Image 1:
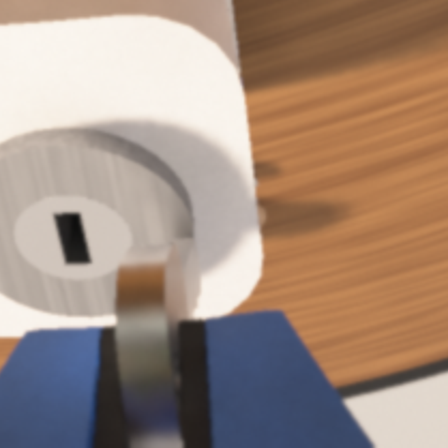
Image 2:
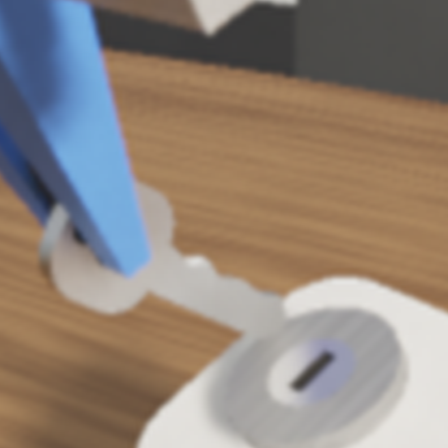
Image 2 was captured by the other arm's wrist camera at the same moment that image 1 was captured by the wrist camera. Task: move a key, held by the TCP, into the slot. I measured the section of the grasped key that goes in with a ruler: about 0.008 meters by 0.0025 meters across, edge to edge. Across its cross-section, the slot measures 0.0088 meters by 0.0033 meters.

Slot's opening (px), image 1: (72, 239)
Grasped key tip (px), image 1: (189, 264)
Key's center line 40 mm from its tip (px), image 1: (158, 361)
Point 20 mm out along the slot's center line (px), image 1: (57, 354)
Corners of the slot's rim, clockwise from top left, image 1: (52, 212), (80, 211), (92, 263), (65, 265)
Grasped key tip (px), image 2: (279, 319)
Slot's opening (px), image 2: (311, 371)
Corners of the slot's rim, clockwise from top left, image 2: (285, 386), (324, 349), (338, 356), (299, 394)
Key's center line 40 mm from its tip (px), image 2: (99, 237)
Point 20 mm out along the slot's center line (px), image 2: (265, 275)
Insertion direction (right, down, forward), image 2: [0.34, 0.70, 0.63]
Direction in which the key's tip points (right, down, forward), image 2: [0.62, 0.28, 0.73]
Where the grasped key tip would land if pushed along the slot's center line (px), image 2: (280, 323)
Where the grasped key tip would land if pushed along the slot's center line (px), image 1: (188, 260)
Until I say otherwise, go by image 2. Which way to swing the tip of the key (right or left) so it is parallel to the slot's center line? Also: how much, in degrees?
Left, 26 degrees
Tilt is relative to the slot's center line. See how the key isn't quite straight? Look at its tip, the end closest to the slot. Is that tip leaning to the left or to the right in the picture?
Right
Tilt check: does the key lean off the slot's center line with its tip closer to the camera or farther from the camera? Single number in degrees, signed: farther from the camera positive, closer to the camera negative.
16
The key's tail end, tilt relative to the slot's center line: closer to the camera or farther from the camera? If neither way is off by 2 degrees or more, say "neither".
Closer
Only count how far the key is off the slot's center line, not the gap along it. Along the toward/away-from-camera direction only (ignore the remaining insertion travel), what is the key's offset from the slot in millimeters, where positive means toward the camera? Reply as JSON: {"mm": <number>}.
{"mm": -14.1}
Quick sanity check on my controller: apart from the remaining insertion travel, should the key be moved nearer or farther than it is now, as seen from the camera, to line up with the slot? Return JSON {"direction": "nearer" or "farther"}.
{"direction": "nearer"}
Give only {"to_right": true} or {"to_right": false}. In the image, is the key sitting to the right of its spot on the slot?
{"to_right": false}
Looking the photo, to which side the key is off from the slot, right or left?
Left
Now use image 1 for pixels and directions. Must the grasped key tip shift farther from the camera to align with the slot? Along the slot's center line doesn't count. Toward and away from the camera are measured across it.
No
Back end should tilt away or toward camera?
away
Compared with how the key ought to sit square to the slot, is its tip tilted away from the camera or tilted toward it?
Away from the camera
